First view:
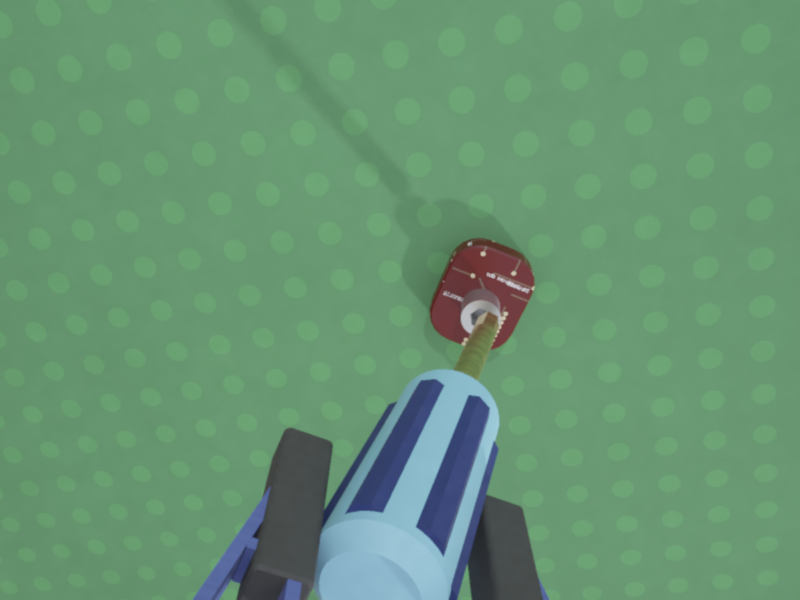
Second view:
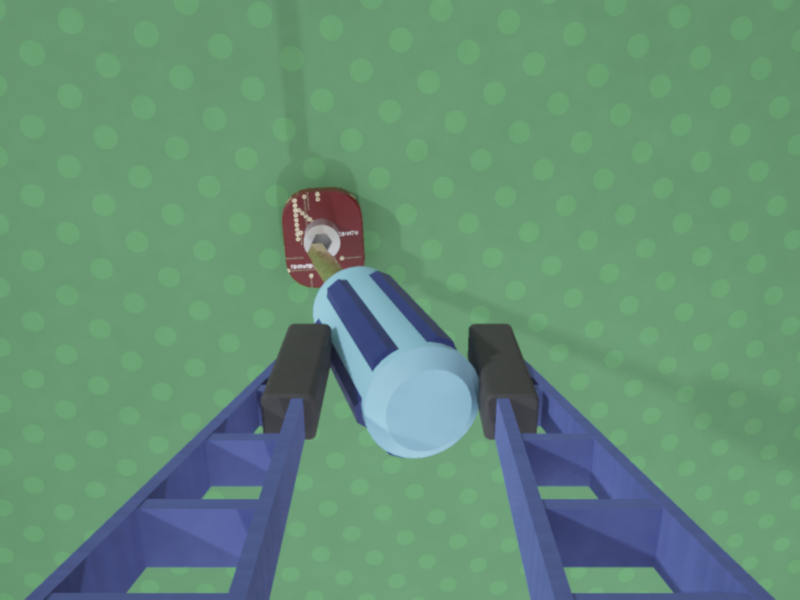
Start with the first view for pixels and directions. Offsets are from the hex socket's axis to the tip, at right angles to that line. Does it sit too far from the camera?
No.

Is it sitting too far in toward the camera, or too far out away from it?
Too far in toward the camera

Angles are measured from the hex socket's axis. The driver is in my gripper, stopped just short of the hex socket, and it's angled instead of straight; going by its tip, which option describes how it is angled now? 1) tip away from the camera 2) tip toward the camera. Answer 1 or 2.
1

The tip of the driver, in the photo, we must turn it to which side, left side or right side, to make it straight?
left

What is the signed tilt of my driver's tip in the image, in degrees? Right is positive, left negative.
10°

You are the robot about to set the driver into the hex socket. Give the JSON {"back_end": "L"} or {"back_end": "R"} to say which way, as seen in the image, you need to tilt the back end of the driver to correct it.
{"back_end": "R"}

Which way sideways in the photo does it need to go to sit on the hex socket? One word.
left
